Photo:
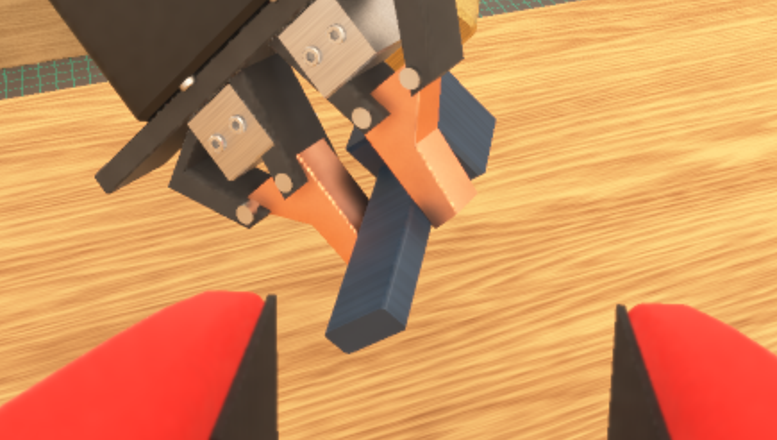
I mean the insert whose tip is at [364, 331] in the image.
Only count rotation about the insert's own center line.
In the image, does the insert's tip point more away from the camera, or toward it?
toward

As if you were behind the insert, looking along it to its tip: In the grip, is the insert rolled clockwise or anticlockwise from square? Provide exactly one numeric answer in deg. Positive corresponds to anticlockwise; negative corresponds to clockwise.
6

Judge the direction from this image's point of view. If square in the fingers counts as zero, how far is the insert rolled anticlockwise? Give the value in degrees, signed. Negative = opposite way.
-6
